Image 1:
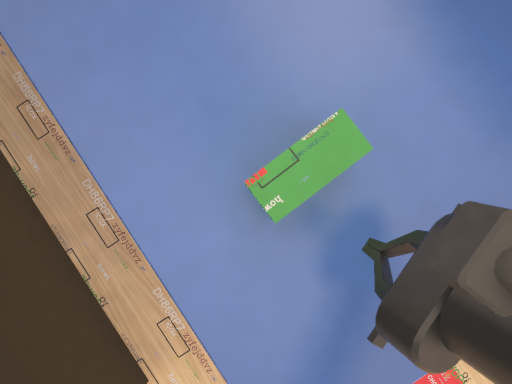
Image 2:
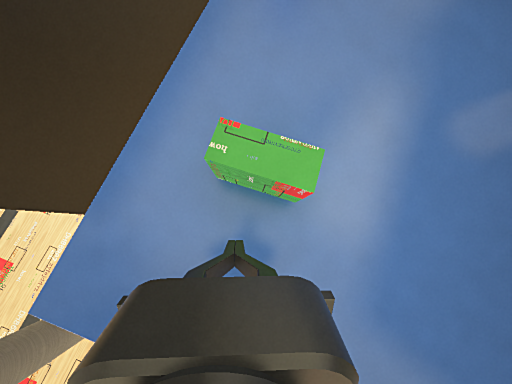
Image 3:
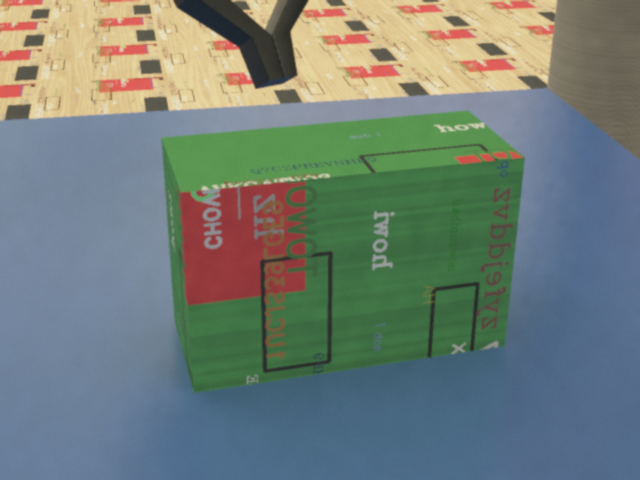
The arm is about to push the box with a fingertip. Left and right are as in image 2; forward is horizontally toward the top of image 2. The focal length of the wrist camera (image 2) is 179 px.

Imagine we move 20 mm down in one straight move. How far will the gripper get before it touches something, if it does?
All the way

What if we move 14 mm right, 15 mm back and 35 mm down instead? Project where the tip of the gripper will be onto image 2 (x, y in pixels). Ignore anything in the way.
(252, 259)

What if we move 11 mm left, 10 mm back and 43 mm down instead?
(227, 252)

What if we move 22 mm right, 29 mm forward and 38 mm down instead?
(260, 212)

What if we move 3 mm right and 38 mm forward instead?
(240, 197)

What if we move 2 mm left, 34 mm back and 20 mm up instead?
(229, 308)

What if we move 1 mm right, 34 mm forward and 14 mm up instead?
(236, 200)

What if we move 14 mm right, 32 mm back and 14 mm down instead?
(253, 286)
